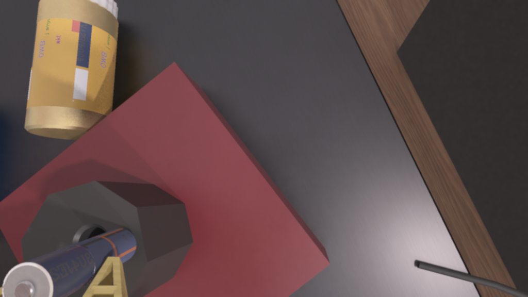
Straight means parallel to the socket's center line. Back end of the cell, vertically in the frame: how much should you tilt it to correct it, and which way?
5°, up
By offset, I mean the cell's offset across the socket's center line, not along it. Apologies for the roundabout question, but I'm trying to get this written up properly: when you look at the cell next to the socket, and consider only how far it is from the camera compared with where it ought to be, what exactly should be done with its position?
Move it farther from the camera
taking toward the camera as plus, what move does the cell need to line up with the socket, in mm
-15.2 mm
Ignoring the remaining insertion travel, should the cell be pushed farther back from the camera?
Yes.
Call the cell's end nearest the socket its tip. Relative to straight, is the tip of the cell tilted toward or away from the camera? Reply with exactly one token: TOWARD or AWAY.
AWAY
